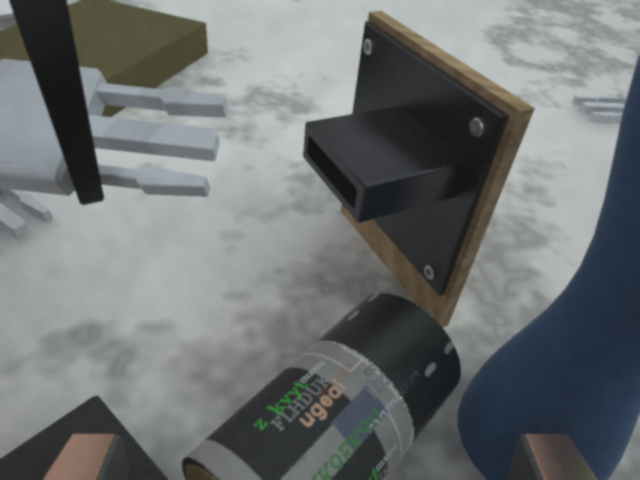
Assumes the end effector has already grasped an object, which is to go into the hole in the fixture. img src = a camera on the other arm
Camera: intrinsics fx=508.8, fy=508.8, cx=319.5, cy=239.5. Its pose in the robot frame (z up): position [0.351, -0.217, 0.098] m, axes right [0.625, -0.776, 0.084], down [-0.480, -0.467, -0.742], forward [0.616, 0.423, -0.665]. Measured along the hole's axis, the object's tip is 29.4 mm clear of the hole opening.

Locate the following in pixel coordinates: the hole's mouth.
[330, 170]
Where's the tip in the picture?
[216, 145]
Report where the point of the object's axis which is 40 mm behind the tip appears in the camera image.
[32, 125]
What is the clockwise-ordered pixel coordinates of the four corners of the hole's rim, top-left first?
[308, 134], [357, 189], [354, 210], [306, 154]
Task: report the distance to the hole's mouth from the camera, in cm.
13.0 cm
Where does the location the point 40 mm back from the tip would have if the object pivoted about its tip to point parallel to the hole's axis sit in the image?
[2, 184]
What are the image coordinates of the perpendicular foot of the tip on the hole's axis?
[218, 195]
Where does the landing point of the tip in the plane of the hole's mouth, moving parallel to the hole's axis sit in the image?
[338, 123]
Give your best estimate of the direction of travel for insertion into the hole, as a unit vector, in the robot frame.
[0.91, -0.41, 0.00]
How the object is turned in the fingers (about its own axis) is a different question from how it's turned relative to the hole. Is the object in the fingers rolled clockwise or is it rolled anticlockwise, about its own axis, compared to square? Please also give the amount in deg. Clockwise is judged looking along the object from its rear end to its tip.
clockwise, 25 deg
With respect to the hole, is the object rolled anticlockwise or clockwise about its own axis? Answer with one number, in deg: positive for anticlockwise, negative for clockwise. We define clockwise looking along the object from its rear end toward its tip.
-25
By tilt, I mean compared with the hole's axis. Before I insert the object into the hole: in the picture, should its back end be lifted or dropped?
Dropped
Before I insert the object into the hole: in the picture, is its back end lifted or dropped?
Lifted
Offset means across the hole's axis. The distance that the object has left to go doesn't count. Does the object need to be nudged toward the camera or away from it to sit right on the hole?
Away from it
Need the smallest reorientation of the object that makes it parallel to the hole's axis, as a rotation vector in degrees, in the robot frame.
[0, 1, 33]
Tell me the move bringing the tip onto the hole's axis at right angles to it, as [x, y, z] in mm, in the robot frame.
[0.4, 1.0, -13.8]
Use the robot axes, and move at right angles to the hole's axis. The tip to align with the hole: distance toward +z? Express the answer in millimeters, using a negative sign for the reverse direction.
-14
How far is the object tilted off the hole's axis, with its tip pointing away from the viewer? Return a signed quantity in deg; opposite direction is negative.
-28
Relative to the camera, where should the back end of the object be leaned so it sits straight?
Toward the camera
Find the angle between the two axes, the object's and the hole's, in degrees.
33 deg
